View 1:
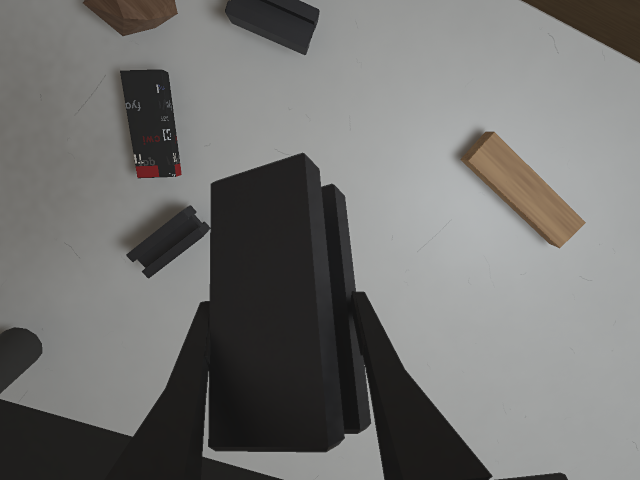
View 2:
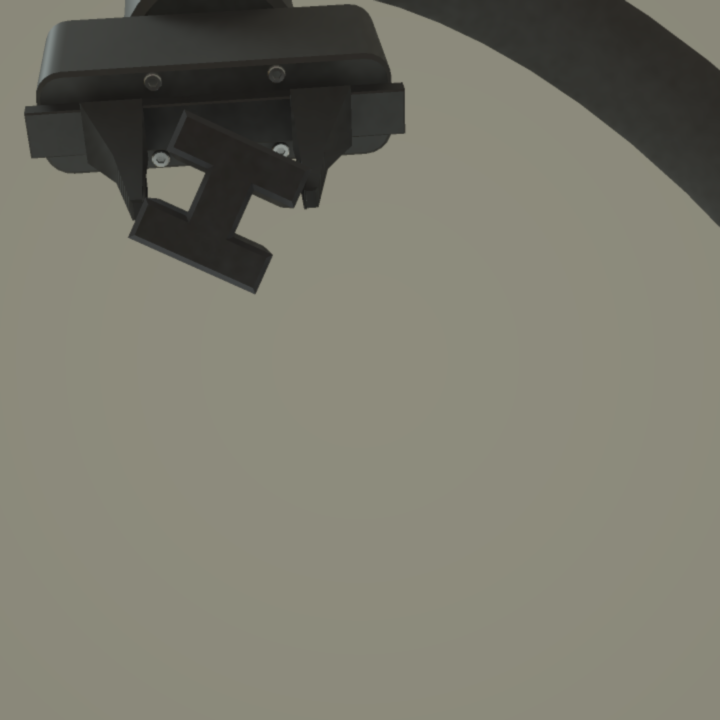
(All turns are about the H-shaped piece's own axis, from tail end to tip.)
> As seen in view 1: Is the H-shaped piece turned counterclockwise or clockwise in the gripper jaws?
Counterclockwise
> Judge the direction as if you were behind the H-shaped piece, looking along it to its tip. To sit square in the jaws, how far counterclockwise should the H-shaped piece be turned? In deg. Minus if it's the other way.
-29
